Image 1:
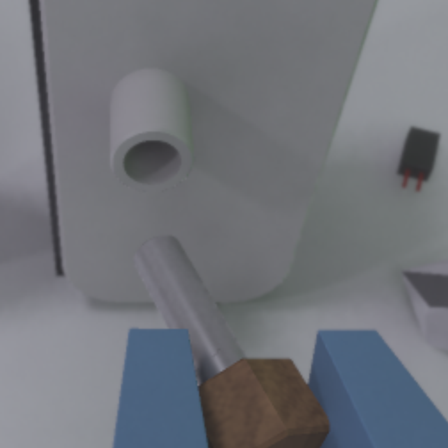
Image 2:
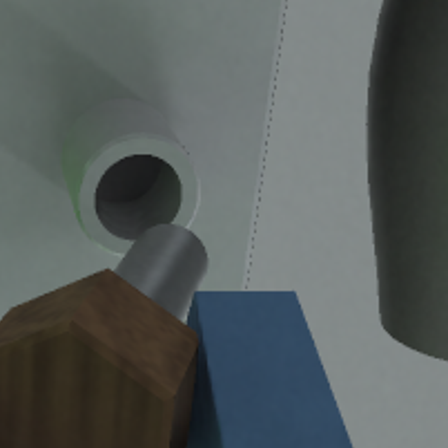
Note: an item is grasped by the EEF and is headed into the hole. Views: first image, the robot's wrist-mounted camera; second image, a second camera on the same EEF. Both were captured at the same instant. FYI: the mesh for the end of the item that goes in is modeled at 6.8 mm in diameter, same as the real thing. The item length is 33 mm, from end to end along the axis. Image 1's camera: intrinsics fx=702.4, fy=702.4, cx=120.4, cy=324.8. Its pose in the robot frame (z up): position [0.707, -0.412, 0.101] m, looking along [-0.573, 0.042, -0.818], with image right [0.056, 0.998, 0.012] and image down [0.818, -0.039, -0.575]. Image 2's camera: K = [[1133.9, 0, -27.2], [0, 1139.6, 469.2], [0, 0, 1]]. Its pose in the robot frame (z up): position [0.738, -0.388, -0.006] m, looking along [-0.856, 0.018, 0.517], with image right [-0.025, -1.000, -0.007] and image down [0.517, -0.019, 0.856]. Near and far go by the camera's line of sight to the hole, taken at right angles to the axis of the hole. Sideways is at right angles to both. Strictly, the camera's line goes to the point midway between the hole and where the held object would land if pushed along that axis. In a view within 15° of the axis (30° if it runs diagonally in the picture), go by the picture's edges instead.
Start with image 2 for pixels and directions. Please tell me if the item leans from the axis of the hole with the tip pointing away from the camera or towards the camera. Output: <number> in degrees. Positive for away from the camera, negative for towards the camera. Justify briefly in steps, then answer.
Tip at (169, 260)
30 mm back along its center line: (74, 415)
If it were straight, that would be at (253, 432)
The difference has a component of 76.5 px towards the camera
At about 13.58 px/mm, that's 76.5 / 13.58 = 5.6 mm
Its back end leans asin(5.6 / 30) = 11° that way, so its tip points away from the camera
Answer: 11
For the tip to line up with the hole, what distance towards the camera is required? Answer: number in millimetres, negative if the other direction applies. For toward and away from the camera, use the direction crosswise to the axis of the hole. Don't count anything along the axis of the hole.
0.0
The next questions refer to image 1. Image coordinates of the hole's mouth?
(152, 163)
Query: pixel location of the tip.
(155, 251)
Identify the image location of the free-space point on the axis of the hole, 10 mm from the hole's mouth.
(154, 211)
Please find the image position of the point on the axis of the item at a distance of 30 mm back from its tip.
(261, 440)
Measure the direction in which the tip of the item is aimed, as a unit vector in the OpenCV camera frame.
[-0.37, -0.77, 0.52]
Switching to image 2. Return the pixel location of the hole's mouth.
(138, 198)
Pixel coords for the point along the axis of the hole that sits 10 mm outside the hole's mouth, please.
(155, 232)
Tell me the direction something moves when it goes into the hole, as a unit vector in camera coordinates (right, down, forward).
[-0.03, -0.52, 0.86]
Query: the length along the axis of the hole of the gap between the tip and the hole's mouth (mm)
17.2 mm
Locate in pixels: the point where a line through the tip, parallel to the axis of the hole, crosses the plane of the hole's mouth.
(138, 197)
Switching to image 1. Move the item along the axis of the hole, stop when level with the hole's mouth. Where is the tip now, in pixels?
(151, 163)
